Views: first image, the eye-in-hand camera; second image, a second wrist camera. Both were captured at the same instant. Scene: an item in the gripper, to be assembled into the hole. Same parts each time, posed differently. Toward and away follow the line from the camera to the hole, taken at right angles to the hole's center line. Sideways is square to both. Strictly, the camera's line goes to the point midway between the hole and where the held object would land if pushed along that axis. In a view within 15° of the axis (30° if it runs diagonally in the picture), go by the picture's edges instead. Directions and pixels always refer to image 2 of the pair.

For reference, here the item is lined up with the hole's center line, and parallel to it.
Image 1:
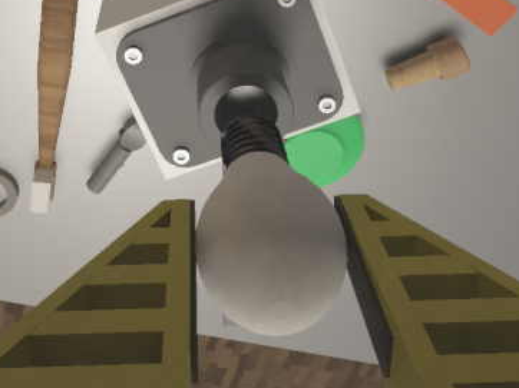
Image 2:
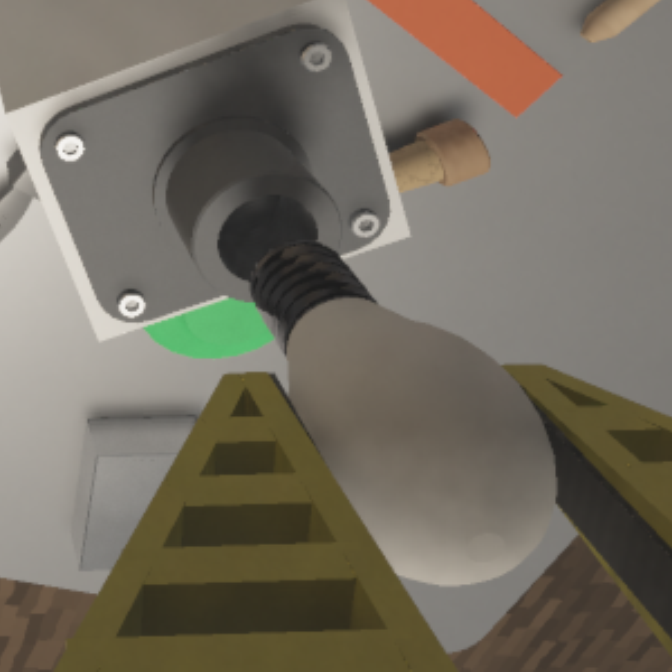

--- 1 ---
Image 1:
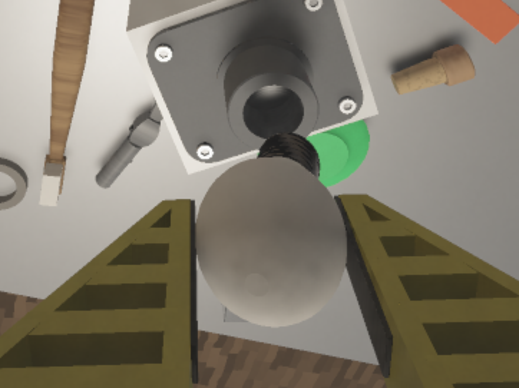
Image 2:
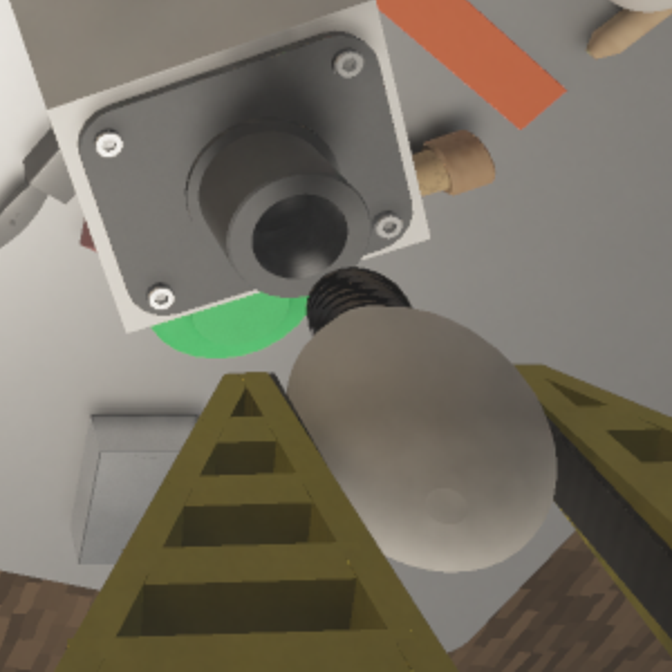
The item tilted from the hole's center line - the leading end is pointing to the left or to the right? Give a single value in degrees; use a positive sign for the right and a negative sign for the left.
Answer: +6
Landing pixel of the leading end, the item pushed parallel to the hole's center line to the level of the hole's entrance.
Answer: (305, 246)

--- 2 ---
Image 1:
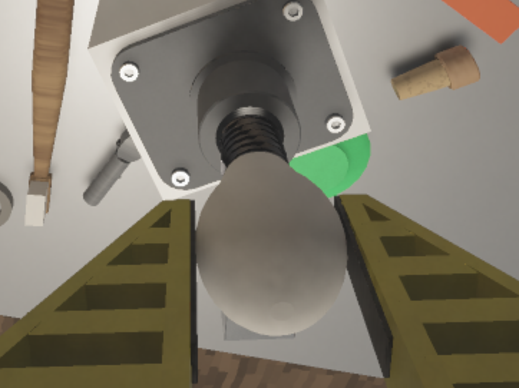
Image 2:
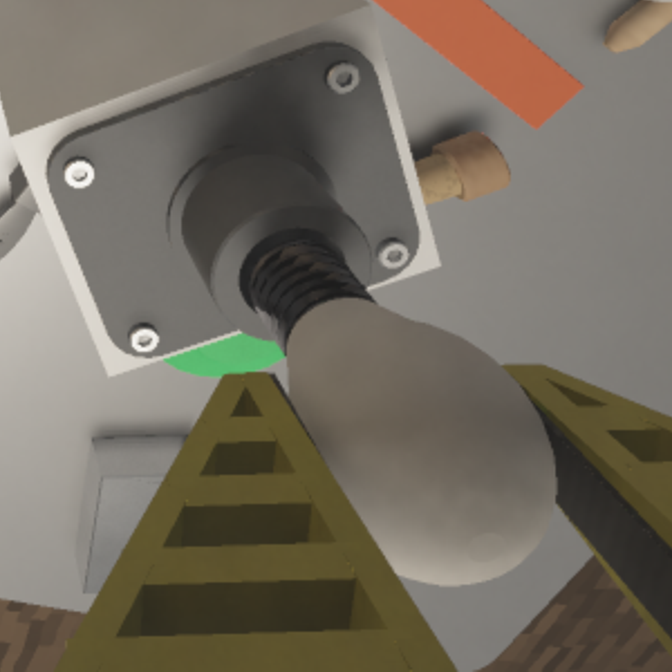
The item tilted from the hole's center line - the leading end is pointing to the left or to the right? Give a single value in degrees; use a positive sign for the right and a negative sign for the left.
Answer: 0
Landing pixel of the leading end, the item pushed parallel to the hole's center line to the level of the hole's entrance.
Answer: (292, 275)

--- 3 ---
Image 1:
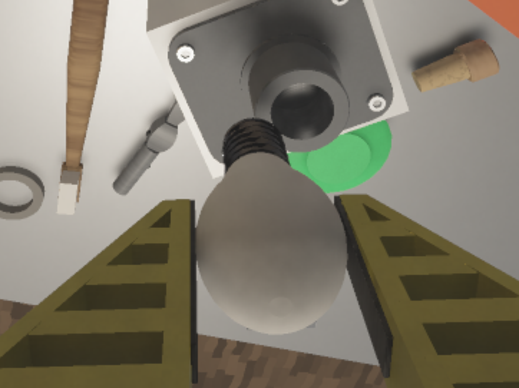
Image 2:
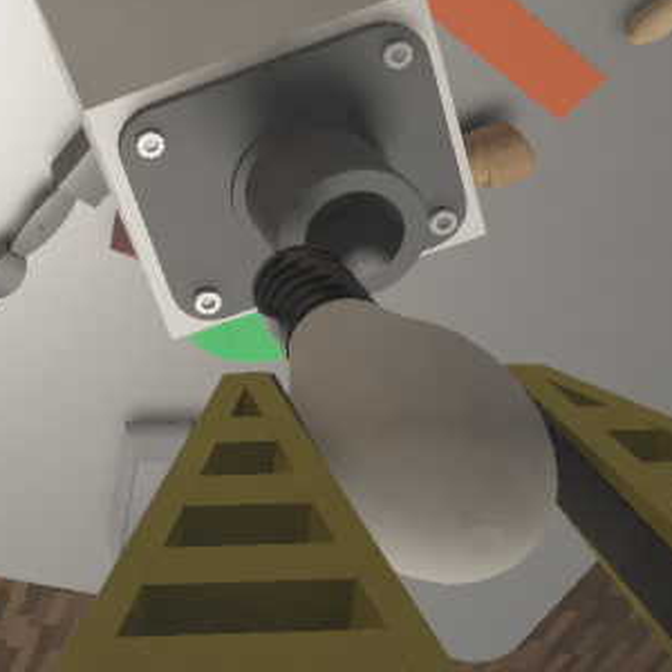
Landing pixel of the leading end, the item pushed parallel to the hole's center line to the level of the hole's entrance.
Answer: (268, 244)

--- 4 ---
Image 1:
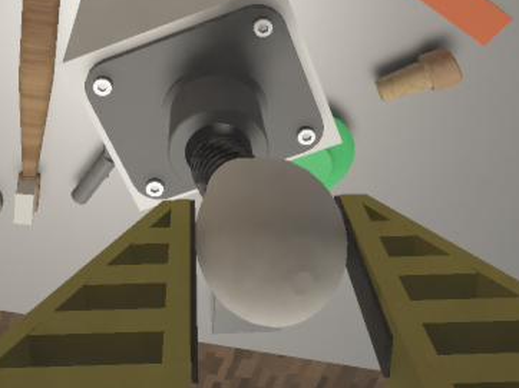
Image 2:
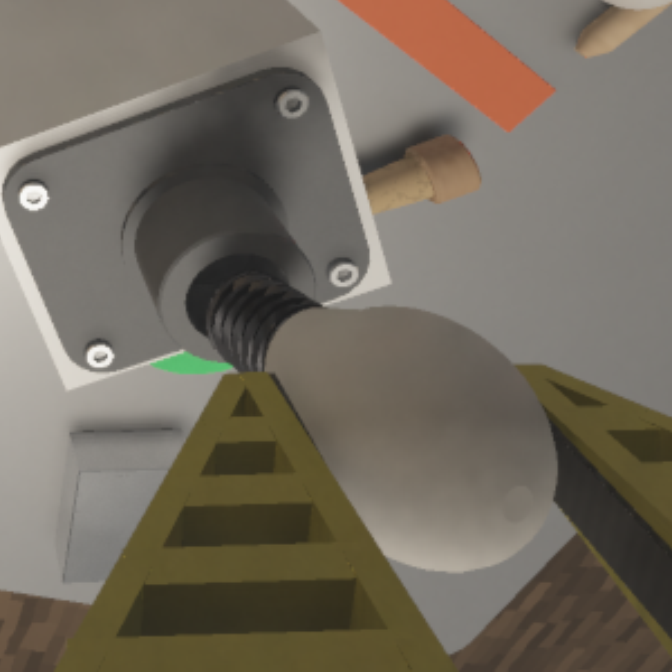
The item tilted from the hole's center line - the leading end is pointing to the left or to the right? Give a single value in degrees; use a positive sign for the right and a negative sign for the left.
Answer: -19
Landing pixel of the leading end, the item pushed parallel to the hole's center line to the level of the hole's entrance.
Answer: (238, 300)

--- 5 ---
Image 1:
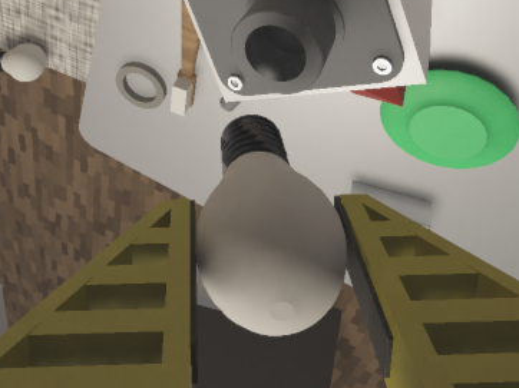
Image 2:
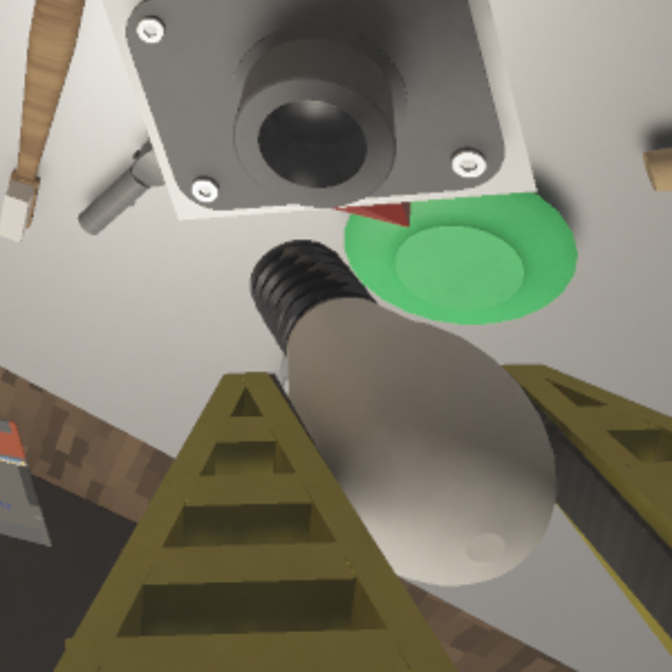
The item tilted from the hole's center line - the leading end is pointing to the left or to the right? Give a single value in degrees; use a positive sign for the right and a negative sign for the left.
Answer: -26
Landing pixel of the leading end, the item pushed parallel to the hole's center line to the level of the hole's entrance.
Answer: (302, 209)
